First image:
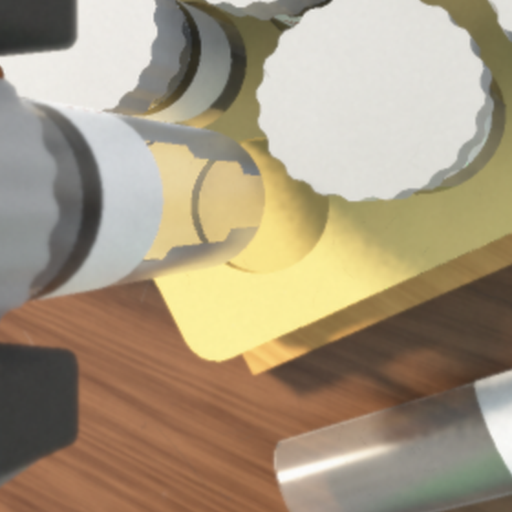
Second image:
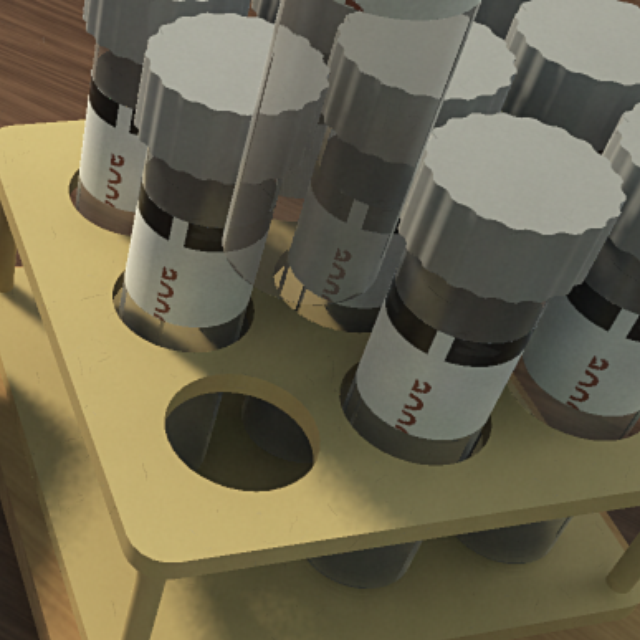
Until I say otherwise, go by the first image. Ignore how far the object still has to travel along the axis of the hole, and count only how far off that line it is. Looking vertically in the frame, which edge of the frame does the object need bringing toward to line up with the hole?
The bottom edge
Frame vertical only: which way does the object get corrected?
Toward the bottom
